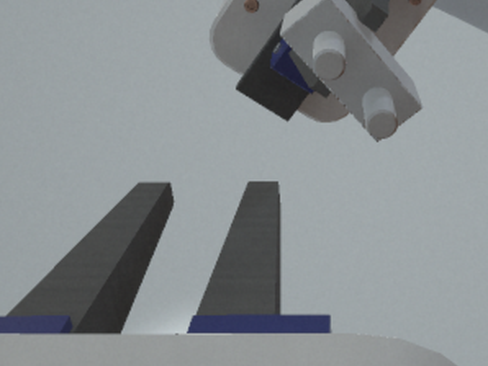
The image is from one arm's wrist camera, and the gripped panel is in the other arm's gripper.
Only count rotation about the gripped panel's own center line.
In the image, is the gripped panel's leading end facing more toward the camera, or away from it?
toward
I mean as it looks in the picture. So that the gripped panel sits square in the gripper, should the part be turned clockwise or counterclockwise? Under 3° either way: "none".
counterclockwise
